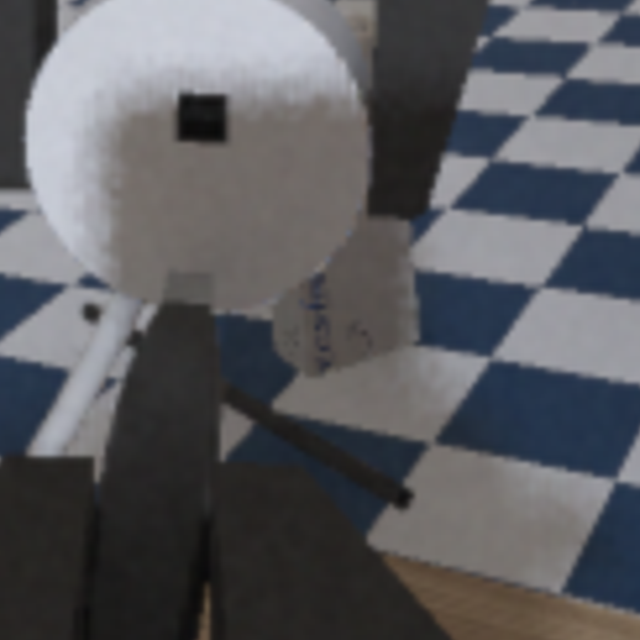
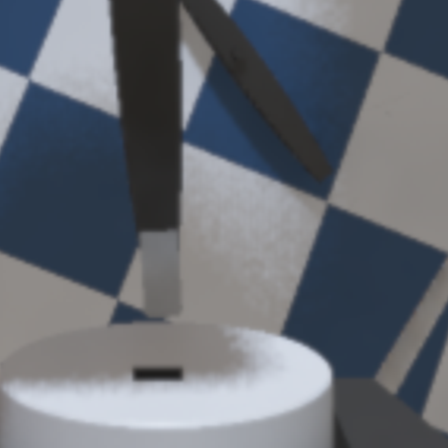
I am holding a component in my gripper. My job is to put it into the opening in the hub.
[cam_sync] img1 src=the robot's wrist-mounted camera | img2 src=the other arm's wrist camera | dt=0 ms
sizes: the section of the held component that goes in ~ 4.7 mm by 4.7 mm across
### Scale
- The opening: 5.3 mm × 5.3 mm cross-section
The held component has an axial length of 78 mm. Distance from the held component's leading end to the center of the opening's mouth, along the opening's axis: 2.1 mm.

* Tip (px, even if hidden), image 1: [189, 291]
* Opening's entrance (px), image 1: [202, 118]
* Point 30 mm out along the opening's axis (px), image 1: [165, 231]
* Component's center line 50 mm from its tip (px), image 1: [157, 509]
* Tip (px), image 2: [163, 311]
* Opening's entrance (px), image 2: [157, 374]
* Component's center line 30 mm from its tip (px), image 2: [148, 70]
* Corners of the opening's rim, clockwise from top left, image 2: [133, 366], [182, 366], [183, 381], [131, 381]
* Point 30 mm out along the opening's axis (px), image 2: [157, 88]
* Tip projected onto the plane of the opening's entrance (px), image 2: [163, 329]
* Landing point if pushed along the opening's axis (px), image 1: [192, 283]
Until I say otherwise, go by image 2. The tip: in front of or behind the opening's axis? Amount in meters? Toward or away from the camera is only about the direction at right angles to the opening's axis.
Behind, 0.0181 m
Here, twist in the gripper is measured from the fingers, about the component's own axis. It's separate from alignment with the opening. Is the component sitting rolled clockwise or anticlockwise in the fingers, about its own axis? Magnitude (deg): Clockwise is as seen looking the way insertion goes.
Unclear from this view: probably between 18° clockwise and 11° anticlockwise. A closer look or another angle would help.
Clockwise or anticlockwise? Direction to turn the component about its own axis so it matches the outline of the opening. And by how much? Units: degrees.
Hard to tell from this view: somewhere between 10° clockwise and 19° anticlockwise. I'd look again from closer, or from another side.
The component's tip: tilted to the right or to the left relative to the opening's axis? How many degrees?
Right, 4°
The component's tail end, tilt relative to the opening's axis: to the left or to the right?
Left
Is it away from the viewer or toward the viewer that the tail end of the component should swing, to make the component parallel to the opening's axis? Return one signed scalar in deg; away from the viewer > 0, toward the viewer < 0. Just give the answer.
6
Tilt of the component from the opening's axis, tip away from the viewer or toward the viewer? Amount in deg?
Away, 6°
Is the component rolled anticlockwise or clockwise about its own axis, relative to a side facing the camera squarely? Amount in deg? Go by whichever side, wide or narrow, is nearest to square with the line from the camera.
Can't tell exactly from this view: probably between 34° clockwise and 6° anticlockwise. I'd look again from closer, or from another side.
